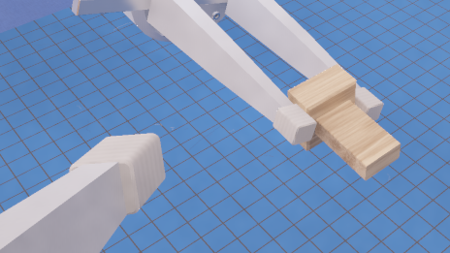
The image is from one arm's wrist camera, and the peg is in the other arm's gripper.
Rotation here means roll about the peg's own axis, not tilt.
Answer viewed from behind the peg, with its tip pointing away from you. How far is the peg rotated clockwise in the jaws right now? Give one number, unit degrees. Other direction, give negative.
+20

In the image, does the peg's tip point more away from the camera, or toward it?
Toward

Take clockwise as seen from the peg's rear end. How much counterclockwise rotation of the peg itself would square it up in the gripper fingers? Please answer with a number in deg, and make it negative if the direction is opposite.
+20

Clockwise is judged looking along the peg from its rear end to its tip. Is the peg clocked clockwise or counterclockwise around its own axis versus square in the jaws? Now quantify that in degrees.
Clockwise, 20°

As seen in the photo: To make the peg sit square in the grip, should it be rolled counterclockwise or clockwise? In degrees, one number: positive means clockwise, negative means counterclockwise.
+20
